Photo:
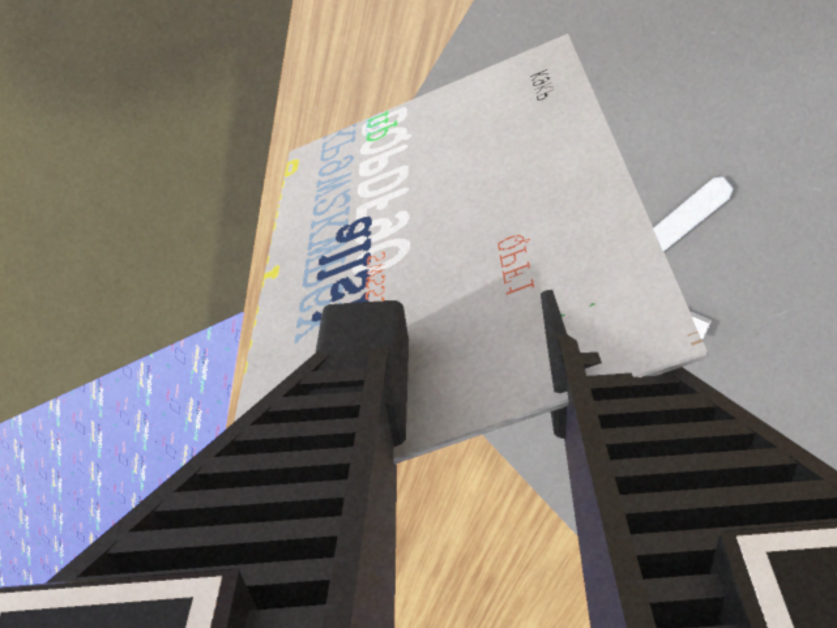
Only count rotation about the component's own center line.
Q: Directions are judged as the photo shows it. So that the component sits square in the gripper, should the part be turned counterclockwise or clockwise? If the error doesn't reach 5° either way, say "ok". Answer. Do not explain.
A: clockwise
